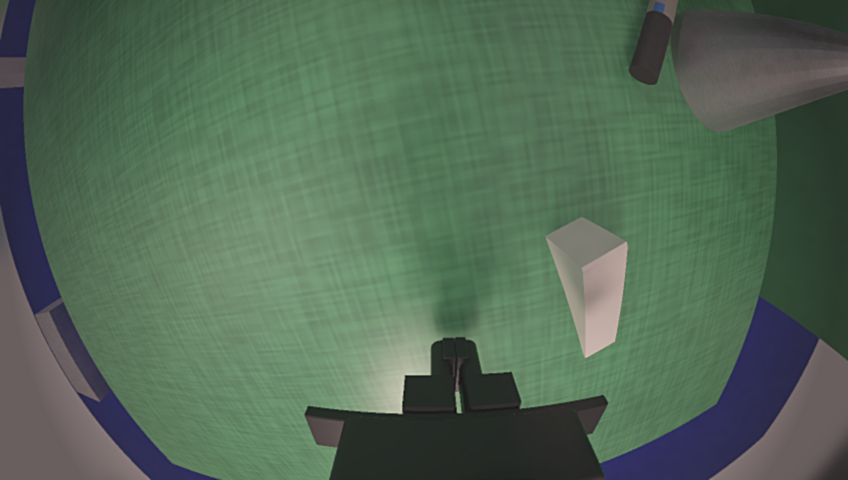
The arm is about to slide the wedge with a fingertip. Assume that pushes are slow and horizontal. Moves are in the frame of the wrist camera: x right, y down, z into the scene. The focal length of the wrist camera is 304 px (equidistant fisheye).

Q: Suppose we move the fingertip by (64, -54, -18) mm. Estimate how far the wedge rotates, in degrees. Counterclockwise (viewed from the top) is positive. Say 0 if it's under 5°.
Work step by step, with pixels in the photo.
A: The push goes from (453, 354) to (589, 249).
In the photo, it goes mostly right.
The center of mass is at (591, 288).
The push's line passes above the center of mass.
Pushing right, above the center of mass, turns it clockwise.
Answer: -41
